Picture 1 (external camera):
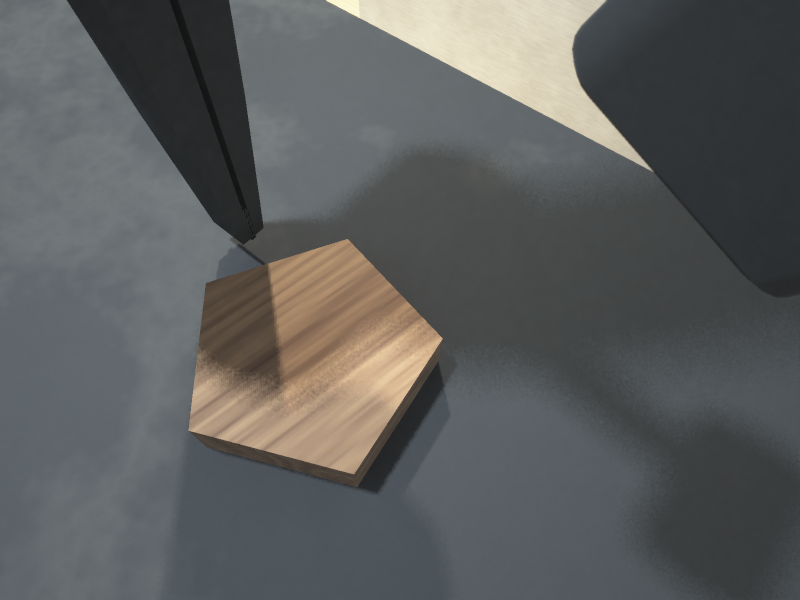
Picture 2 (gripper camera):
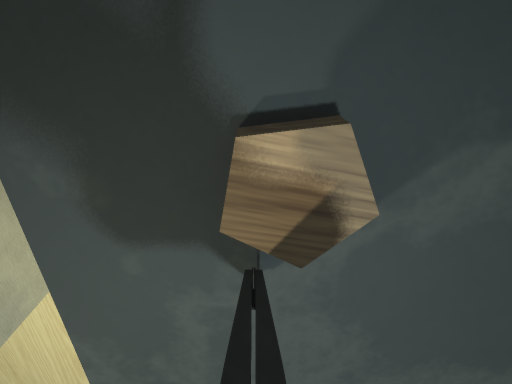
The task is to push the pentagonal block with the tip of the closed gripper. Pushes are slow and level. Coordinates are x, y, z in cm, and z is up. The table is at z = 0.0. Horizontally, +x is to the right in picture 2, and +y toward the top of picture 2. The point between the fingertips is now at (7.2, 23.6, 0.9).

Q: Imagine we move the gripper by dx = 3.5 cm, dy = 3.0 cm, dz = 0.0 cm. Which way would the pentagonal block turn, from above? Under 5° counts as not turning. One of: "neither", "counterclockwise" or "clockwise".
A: counterclockwise

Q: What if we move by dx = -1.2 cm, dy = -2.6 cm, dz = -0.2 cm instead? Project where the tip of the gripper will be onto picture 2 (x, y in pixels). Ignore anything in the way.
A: (234, 307)

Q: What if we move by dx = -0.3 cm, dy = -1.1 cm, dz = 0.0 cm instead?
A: (249, 291)
